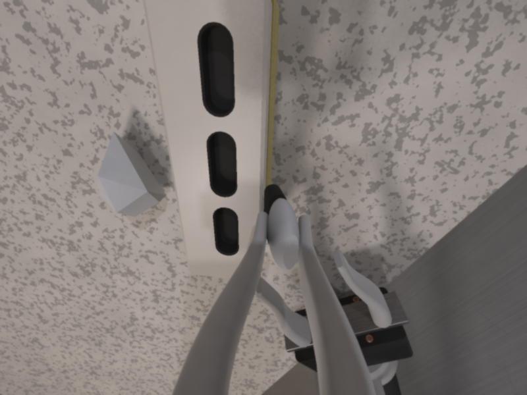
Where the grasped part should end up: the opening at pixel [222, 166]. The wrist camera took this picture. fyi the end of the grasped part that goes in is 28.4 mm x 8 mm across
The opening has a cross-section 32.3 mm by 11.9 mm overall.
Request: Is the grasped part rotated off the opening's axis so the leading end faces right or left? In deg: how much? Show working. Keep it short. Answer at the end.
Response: Leading end at (271, 208)
30 mm back along its center line: (287, 245)
If it were straight, that would be at (266, 249)
The difference has a component of 18.9 px right
At about 2.46 px/mm, that's 18.9 / 2.46 = 7.7 mm
Its rear end leans asin(7.7 / 30) = 15° that way, so its leading end points left
Answer: 15° left
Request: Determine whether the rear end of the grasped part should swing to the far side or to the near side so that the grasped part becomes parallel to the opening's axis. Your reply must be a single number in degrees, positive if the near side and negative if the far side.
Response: -9
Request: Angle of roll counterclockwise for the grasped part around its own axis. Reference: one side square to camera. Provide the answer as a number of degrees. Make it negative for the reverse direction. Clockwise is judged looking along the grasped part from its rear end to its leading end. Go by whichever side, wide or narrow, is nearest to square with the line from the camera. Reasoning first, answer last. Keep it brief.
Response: Across its leading end, its midline runs from (263, 209) to (278, 208)
Square to the camera, that would run from (264, 212) to (277, 205)
So it's rolled about 23° clockwise
Answer: -23
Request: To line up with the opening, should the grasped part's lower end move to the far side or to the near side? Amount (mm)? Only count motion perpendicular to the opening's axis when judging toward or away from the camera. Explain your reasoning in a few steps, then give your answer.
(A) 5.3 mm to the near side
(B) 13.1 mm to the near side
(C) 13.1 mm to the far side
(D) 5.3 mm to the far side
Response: Leading end at (271, 208), opening at (222, 166)
Gap along the axis ≈ 3.3 mm
Pushed straight in, it lands at (271, 205)
Its miss has a component of 23.0 px to the far side
Scale that way ≈ 1.75 px/mm
Offset = 23.0 / 1.75 = 13.1 mm
Answer: B
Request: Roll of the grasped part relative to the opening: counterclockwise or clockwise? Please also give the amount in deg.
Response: 0°
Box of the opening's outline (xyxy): [208, 133, 235, 195]
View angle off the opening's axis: 28°
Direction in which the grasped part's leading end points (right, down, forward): [-0.20, -0.45, 0.87]
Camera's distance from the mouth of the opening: 12.8 cm
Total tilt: 17°
